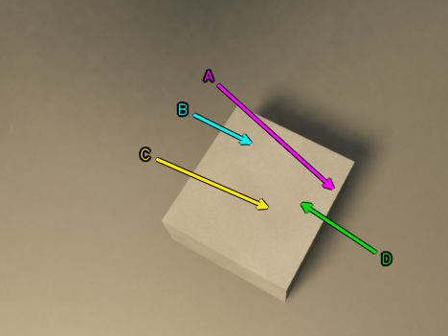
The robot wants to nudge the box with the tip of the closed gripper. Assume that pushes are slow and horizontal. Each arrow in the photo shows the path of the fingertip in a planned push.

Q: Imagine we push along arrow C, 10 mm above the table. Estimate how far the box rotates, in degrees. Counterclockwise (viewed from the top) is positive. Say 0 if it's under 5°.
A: 0
